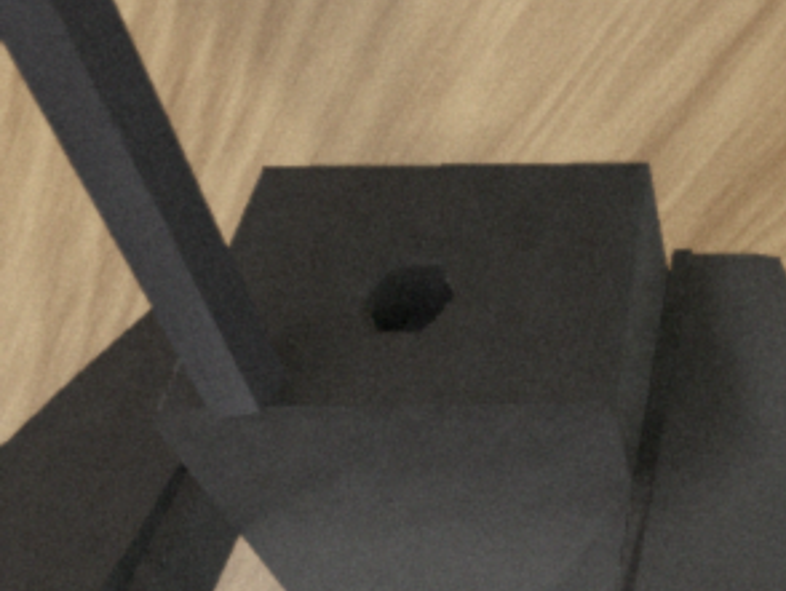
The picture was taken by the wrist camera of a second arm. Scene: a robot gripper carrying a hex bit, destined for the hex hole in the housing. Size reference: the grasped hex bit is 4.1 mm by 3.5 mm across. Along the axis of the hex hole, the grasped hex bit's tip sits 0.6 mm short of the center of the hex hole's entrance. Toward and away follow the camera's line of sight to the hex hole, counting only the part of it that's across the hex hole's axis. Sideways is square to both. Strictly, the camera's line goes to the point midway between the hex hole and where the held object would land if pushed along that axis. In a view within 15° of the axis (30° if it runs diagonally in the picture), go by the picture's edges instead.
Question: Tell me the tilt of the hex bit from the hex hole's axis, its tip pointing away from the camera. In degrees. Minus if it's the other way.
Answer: +3

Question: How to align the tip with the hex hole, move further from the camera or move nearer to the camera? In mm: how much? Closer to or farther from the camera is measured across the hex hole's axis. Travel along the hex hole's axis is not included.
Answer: further, 0.5 mm

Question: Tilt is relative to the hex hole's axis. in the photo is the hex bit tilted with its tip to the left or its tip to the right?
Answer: left

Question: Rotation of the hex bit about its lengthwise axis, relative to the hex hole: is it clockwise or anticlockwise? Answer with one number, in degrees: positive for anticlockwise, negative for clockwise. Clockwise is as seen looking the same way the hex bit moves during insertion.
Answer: +11

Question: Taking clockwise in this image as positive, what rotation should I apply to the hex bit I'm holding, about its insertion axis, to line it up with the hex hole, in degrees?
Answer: +11°
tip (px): (243, 385)
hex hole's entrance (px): (408, 294)
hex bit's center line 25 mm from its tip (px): (55, 16)
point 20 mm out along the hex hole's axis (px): (287, 19)
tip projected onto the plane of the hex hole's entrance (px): (248, 391)
